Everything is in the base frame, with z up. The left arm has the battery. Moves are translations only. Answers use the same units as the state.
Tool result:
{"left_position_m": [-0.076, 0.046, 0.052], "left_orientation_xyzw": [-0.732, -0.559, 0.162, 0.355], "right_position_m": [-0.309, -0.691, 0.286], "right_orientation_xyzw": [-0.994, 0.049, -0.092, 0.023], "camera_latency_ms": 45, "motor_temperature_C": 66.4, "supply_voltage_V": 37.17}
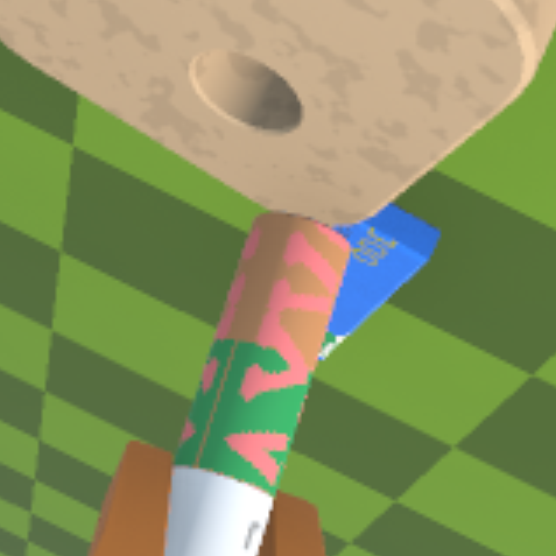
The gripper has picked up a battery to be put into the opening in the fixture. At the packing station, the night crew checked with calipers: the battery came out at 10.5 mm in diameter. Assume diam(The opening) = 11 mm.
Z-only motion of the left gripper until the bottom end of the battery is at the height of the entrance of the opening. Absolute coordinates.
[-0.076, 0.046, 0.049]
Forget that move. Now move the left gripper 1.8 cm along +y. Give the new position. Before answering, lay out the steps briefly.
Now at [-0.076, 0.046, 0.052]
Move by [0.000, 0.018, 0.000]
x: -0.076 + 0.000 = -0.076
y: 0.046 + 0.018 = 0.064
z: 0.052 + 0.000 = 0.052
So: [-0.076, 0.064, 0.052]
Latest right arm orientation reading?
[-0.994, 0.049, -0.092, 0.023]
